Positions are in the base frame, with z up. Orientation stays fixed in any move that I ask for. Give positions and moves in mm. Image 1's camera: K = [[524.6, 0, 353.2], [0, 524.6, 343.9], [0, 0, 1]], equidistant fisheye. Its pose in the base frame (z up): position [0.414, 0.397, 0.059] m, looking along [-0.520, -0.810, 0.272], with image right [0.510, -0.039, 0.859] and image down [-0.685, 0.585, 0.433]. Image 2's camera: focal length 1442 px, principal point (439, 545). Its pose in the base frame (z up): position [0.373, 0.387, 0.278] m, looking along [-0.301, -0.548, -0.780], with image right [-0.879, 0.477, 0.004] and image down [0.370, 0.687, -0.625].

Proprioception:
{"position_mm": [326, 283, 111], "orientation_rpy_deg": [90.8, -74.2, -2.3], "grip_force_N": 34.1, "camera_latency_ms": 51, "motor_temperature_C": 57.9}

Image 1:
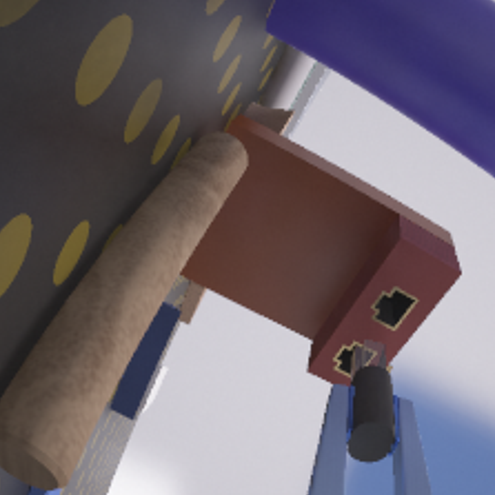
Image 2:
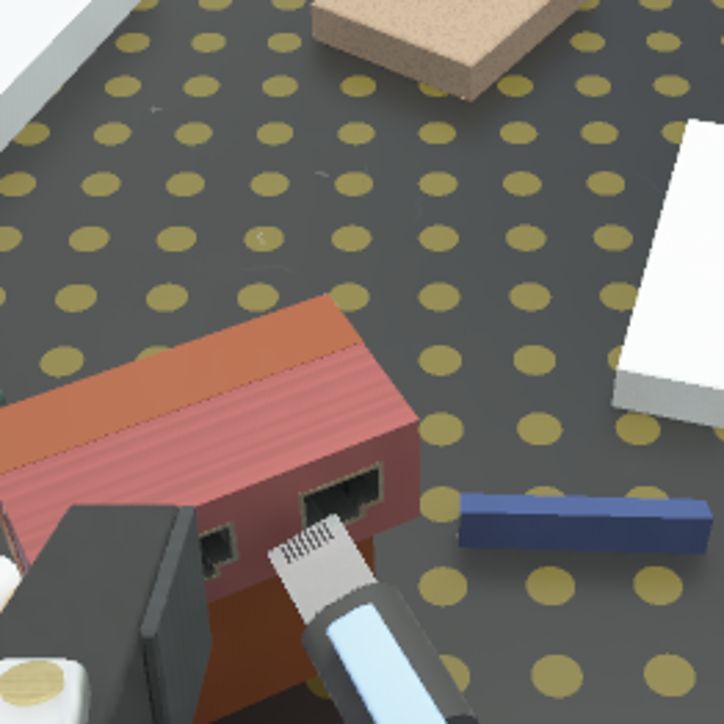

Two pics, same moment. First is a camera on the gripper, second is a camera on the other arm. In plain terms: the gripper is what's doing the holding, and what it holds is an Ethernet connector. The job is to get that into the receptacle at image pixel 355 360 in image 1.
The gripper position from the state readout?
[326, 283, 111]
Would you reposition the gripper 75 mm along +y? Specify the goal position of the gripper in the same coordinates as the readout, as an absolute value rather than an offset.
[326, 358, 111]
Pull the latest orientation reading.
[90.8, -74.2, -2.3]
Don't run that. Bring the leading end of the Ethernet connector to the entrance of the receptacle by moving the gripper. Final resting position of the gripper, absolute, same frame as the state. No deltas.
[317, 277, 110]
